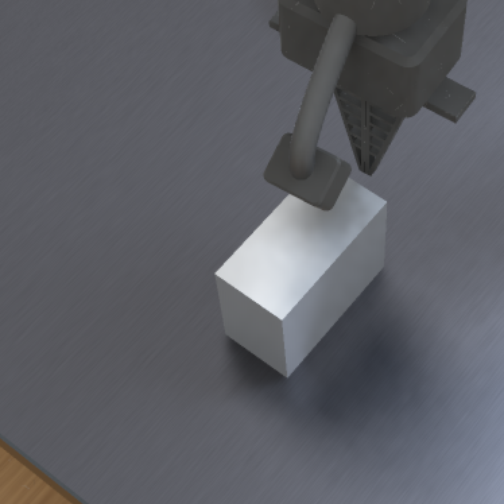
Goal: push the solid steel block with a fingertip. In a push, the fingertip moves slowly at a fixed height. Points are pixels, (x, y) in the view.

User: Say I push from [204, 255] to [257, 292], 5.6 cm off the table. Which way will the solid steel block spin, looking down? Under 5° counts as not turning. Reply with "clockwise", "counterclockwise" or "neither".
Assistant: counterclockwise
